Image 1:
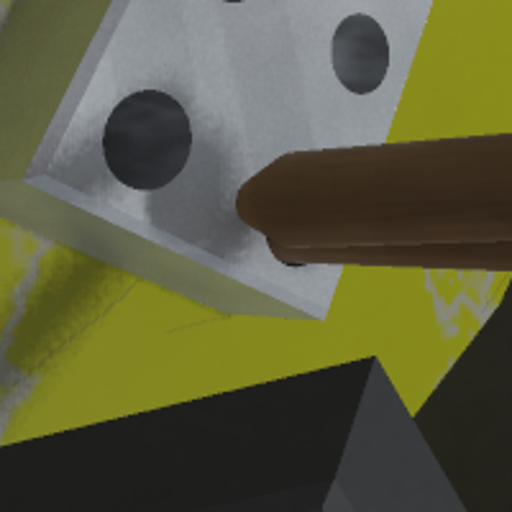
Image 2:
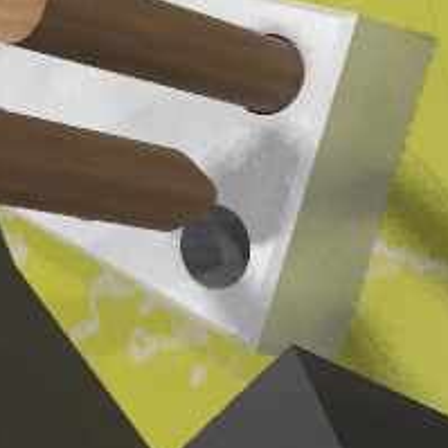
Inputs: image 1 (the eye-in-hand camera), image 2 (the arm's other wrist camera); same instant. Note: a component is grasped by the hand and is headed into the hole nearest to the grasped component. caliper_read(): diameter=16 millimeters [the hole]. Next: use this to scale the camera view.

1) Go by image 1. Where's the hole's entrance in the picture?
(149, 139)

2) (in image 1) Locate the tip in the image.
(254, 202)

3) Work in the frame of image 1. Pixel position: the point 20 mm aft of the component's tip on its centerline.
(351, 196)

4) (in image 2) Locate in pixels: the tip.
(200, 196)

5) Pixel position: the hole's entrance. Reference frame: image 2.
(214, 246)

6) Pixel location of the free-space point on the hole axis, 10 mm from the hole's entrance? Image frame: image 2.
(180, 241)

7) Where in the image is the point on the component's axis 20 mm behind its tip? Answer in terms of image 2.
(120, 180)

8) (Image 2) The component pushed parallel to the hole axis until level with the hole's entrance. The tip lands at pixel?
(256, 206)

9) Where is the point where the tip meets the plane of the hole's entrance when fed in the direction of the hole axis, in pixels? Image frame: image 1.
(183, 201)

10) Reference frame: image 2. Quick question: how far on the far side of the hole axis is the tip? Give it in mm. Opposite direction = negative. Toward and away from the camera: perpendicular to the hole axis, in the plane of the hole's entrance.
-8.5

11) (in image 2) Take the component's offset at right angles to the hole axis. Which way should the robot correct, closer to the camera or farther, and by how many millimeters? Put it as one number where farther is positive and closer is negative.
+8.5 mm

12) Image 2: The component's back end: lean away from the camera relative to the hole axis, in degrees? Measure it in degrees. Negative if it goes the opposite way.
2.7

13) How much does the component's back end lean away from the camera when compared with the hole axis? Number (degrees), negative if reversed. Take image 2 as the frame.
2.7
